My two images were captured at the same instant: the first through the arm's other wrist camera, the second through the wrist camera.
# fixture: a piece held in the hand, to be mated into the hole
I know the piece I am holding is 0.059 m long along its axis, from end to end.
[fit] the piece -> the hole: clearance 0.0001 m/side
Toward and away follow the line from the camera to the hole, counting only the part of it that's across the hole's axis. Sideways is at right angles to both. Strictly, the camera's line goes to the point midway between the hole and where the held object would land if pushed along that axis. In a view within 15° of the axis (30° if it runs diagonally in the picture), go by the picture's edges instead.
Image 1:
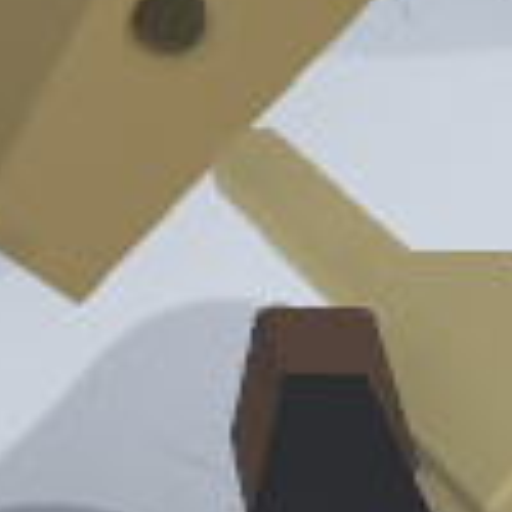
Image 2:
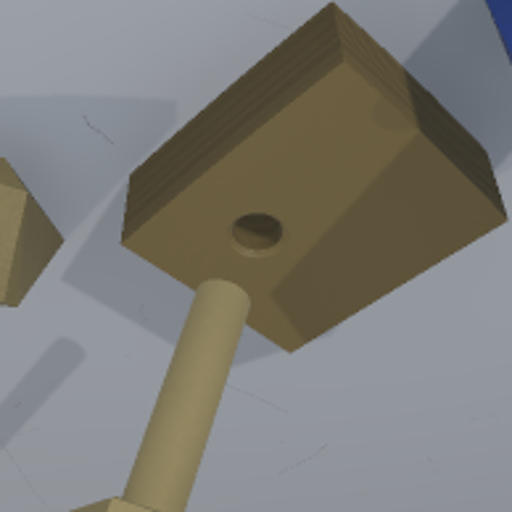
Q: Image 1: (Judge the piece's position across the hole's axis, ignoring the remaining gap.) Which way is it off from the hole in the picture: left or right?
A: Right

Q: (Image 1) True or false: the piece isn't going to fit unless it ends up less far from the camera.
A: True

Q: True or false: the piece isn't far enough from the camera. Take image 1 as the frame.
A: False

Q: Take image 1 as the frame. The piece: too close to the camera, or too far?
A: Too far

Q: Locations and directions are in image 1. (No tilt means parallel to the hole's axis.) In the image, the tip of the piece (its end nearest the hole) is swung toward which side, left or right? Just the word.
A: left

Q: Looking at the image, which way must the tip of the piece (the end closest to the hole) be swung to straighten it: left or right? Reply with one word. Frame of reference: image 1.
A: right

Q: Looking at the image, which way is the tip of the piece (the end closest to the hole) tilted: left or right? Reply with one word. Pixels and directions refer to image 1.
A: left
